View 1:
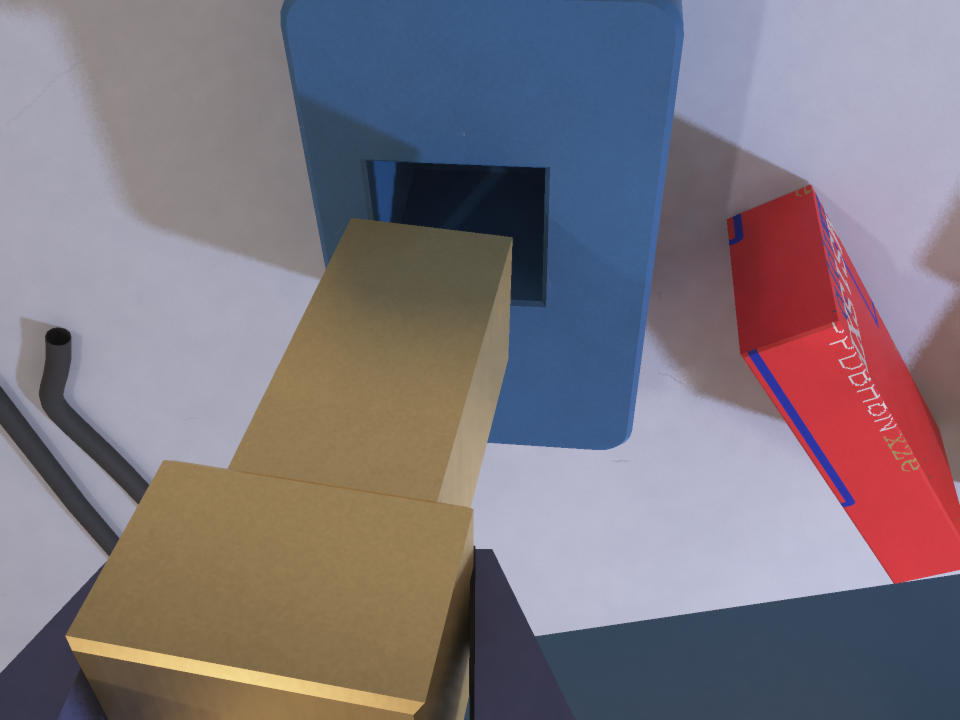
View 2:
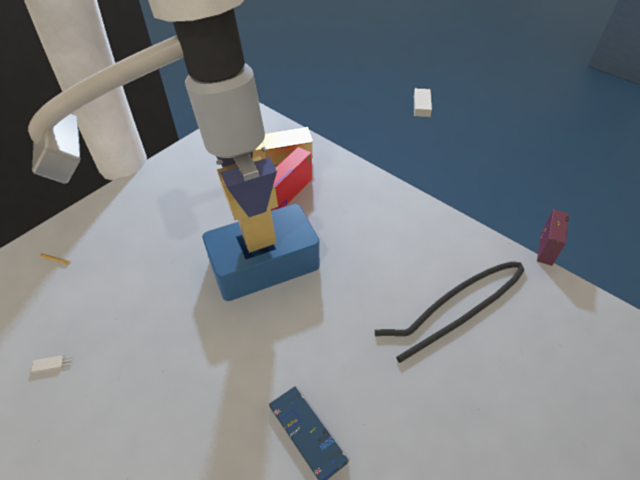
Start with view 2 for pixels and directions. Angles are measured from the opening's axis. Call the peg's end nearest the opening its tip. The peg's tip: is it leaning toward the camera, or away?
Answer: away
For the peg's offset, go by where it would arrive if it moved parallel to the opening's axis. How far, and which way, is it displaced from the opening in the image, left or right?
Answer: 4 mm right
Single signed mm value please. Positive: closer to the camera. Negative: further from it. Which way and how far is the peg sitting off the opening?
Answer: 3
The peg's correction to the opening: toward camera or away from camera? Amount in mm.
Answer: Away from camera, 3 mm.
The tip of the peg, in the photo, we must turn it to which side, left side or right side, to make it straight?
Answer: left
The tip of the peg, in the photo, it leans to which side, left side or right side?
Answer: right
